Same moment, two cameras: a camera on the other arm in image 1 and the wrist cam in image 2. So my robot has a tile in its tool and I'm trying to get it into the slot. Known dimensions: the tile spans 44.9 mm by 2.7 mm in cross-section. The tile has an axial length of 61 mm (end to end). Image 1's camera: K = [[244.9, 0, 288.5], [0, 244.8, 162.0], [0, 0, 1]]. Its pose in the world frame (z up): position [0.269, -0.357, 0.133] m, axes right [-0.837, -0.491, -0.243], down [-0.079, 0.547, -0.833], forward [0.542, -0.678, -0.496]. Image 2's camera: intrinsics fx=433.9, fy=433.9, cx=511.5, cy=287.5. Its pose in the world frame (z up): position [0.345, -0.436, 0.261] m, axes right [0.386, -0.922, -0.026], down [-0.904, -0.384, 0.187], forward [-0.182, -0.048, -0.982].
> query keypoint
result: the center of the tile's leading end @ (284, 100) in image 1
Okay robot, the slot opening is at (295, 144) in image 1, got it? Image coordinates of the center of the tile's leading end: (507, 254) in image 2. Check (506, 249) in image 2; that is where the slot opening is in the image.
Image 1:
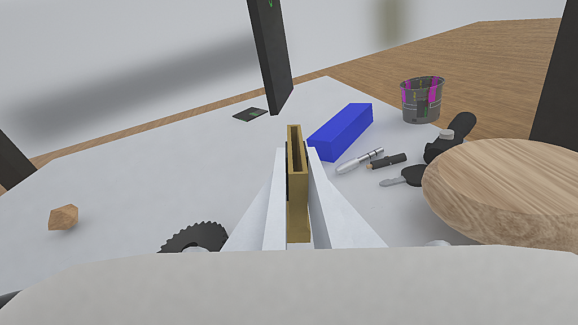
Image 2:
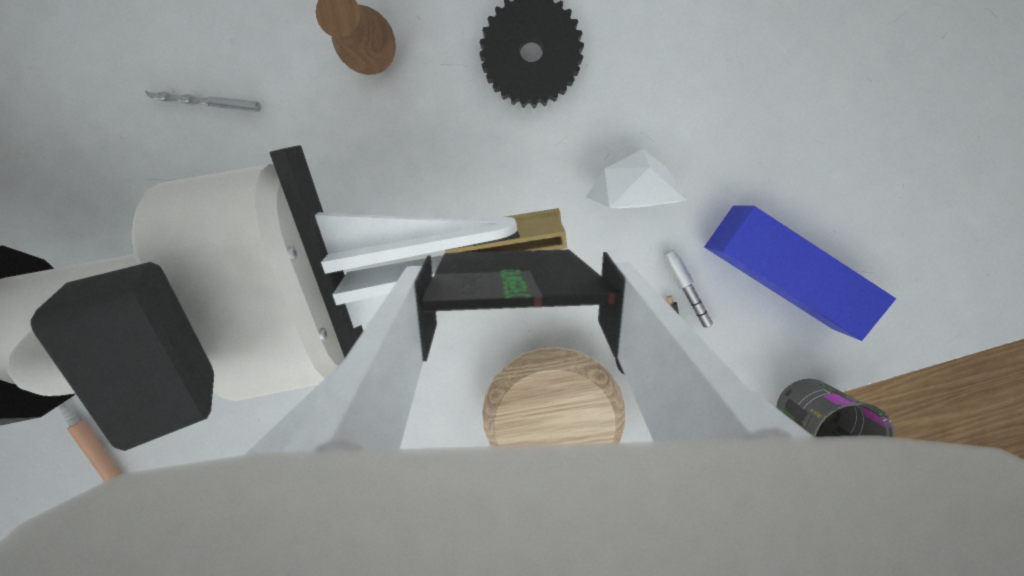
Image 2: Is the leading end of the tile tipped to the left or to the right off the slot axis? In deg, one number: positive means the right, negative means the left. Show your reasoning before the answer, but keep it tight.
Leading end at (507, 254)
50 mm back along its center line: (519, 289)
If it were straight, that would be at (510, 319)
The difference has a component of 9.6 px to the right
At about 3.96 px/mm, that's 9.6 / 3.96 = 2.4 mm
Its back end leans asin(2.4 / 50) = 3° that way, so its leading end points to the left
=> -3

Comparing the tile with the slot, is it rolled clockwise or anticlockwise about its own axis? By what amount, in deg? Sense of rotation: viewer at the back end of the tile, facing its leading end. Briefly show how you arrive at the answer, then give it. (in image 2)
Across its leading end, its midline runs from (444, 256) to (568, 252)
Matched to the slot, that would run from (445, 265) to (568, 244)
So it's rolled about 8° clockwise
=> clockwise, 8°

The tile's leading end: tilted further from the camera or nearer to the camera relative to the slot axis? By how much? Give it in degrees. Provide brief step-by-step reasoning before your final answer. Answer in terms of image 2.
If it were straight, the tile would be seen about 19° from end-on
It's seen about 11° from end-on
Its back end leans 19 - 11 = 8° nearer to the camera, so its leading end points further from the camera
=> further, 8°

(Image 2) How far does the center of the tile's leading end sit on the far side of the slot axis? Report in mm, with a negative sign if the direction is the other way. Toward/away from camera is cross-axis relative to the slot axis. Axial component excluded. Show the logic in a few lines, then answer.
Image 2: leading end at (507, 254), slot at (506, 249)
Image 1: leading end at (284, 100), slot at (295, 144)
Let g be the gap along the axis, d the offset away from image 2's camera, and s the offset to the right in image 2
s ≈ 0.3 mm
In image 2 it looks 2.0 mm out along the axis: 0.32 g + 0.95 d = 2.0
In image 1 it looks 18.0 mm out along the axis: 0.9 g - 0.03 d + 0.43 s = 18.0
Solving: g = 19.7 mm, d = -4.5 mm
=> -4.5

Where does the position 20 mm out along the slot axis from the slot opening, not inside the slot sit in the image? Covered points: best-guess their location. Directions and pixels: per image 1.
(295, 99)

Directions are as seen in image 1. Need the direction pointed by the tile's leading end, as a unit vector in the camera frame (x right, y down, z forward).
[0.17, 0.89, 0.43]

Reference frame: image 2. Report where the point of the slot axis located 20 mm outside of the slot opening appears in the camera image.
(507, 266)

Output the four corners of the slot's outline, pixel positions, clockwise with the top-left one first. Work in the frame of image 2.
(450, 253), (561, 236), (562, 244), (452, 261)

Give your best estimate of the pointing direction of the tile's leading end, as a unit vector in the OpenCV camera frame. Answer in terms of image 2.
[-0.07, -0.25, 0.97]

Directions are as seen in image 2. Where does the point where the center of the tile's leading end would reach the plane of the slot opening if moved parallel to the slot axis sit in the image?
(506, 238)

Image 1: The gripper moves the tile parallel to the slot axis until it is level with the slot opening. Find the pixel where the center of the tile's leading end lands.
(285, 143)

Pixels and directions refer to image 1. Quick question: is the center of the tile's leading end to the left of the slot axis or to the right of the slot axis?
left

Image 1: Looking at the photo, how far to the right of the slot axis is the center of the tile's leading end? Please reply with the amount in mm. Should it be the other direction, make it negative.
-4.5
